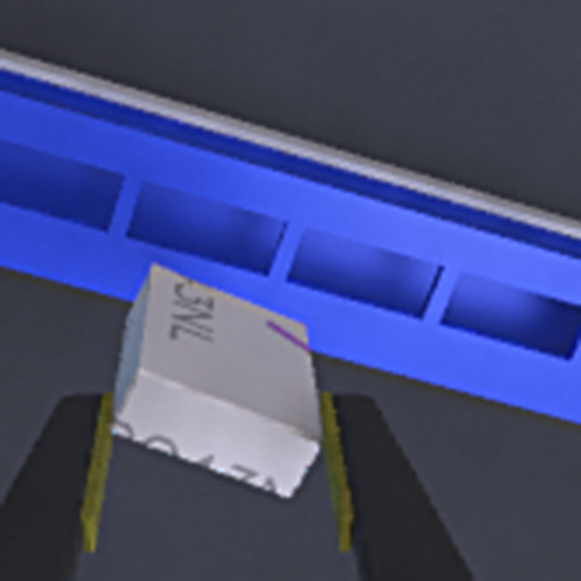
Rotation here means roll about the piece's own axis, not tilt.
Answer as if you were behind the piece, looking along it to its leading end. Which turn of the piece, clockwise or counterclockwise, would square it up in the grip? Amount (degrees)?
24.5° counterclockwise
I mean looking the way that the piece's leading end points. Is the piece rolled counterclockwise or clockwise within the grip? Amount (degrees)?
24.5° clockwise
